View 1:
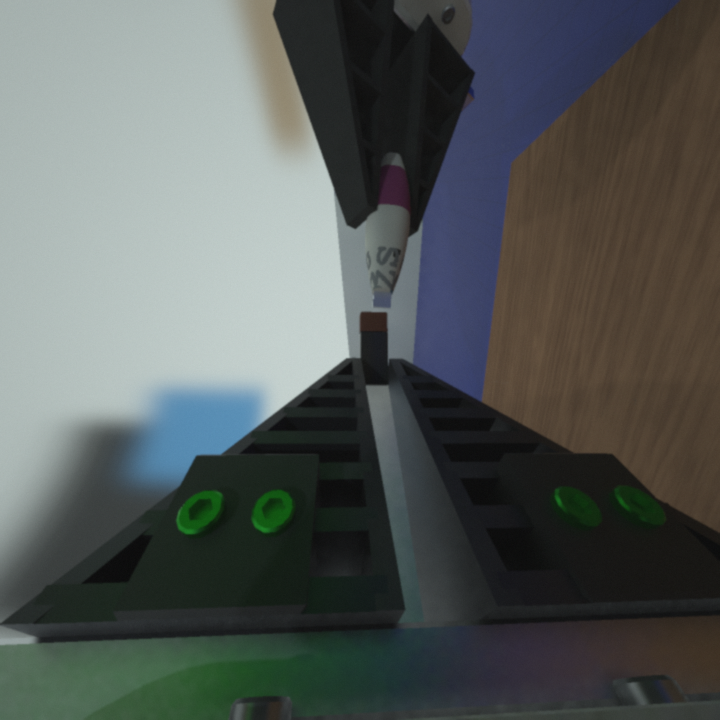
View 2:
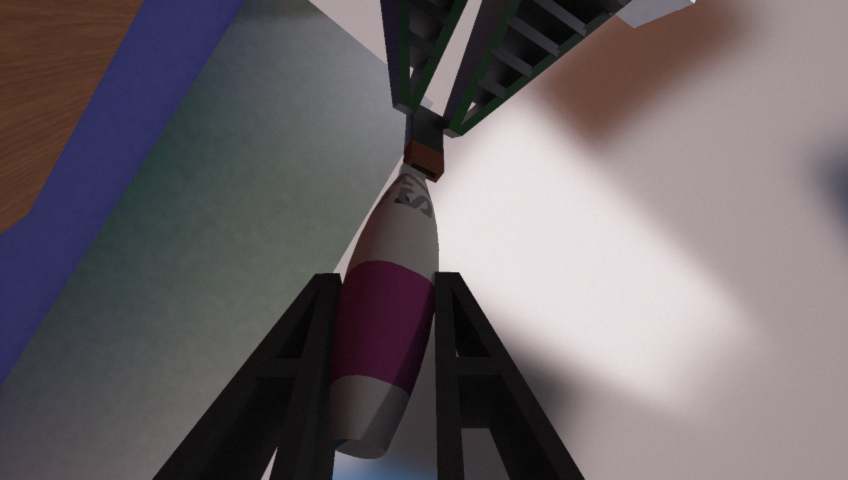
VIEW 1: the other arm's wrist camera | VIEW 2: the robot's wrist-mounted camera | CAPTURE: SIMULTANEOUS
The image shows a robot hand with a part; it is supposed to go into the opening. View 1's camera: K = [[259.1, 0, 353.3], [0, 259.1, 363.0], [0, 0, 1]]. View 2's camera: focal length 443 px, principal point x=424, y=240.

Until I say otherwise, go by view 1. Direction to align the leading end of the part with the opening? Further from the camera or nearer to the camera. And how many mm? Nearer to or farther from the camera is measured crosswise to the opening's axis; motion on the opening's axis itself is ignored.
0 mm
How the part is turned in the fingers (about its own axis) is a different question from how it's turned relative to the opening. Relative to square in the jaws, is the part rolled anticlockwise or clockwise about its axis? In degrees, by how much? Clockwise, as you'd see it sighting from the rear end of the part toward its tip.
Clockwise, 31.9°
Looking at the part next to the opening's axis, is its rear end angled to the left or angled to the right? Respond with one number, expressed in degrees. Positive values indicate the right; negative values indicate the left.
4.3
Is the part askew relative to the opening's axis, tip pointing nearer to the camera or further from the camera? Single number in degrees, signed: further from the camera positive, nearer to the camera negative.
-3.3
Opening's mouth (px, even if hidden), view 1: x=373, y=313
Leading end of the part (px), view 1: x=381, y=307
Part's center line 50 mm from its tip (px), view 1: x=390, y=180
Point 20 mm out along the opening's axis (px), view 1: x=373, y=257
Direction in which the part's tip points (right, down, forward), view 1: [-0.09, 0.98, -0.18]
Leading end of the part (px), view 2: x=413, y=170
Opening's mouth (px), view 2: x=423, y=170
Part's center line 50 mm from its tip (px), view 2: x=371, y=385
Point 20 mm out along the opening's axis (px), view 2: x=422, y=233
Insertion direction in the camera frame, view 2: [0.01, -0.72, 0.69]
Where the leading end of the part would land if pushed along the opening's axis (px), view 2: x=413, y=165
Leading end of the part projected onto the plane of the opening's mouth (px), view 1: x=381, y=313
